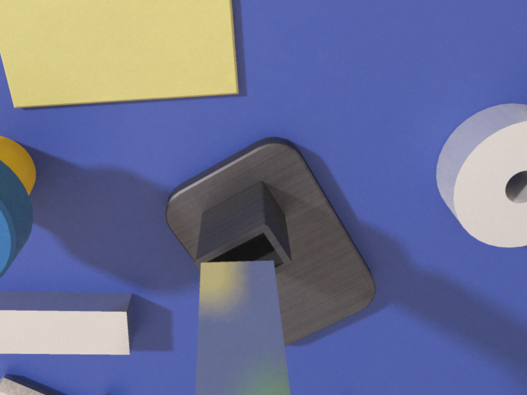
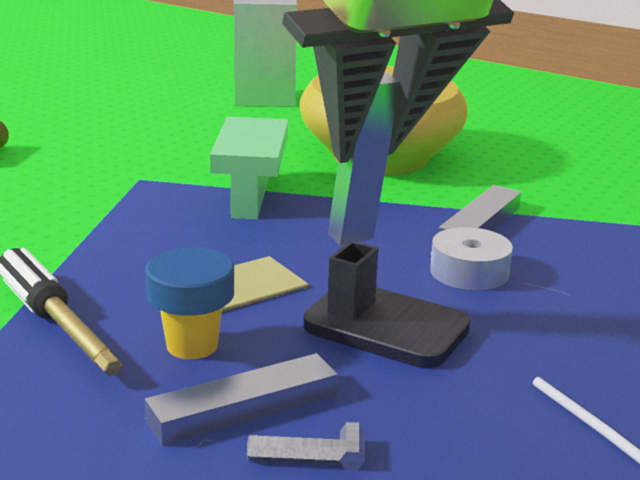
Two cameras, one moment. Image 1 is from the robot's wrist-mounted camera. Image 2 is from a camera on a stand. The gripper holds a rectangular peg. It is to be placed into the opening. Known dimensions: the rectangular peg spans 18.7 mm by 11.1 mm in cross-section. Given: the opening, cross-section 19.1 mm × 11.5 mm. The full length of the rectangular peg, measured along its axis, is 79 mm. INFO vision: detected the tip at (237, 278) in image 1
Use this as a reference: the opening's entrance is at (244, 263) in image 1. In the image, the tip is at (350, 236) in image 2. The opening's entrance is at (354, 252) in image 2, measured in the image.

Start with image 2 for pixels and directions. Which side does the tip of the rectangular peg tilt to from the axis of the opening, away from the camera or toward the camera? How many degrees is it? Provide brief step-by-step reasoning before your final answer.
If it were straight, the rectangular peg would be seen about 65° from end-on
It's seen about 60° from end-on
Its tail end leans 65 - 60 = 5° toward the camera, so its tip points away from the camera
=> away, 5°
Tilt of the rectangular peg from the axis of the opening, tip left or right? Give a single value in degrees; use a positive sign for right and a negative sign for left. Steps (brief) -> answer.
Tip at (350, 236)
50 mm back along its center line: (366, 140)
If it were straight, that would be at (355, 135)
The difference has a component of 11.0 px right
At about 2.23 px/mm, that's 11.0 / 2.23 = 4.9 mm
Its tail end leans asin(4.9 / 50) = 6° that way, so its tip points left
=> -6
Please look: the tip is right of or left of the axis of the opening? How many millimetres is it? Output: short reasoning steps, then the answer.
Tip at (350, 236), opening at (354, 252)
Gap along the axis ≈ 8.6 mm
Pushed straight in, it lands at (349, 252)
Its miss has a component of 4.1 px left
Scale that way ≈ 2.11 px/mm
Offset = 4.1 / 2.11 = 1.9 mm
=> left, 1.9 mm
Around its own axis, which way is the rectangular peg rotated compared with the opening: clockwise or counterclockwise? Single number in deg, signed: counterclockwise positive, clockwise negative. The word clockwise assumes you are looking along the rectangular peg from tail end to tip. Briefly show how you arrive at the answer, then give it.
Across its tip, its midline runs from (333, 239) to (367, 233)
Matched to the opening, that would run from (341, 244) to (359, 228)
So it's rolled about 30° clockwise
=> -30
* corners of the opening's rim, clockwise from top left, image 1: (203, 263), (263, 232), (284, 263), (225, 293)
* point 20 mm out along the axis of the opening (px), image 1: (244, 307)
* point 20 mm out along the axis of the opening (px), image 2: (355, 214)
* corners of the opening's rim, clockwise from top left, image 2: (333, 257), (352, 242), (373, 248), (355, 263)
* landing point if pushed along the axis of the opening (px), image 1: (237, 260)
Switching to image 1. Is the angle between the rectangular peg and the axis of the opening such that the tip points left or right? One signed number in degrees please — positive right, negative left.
-2
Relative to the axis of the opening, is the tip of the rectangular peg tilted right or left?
left
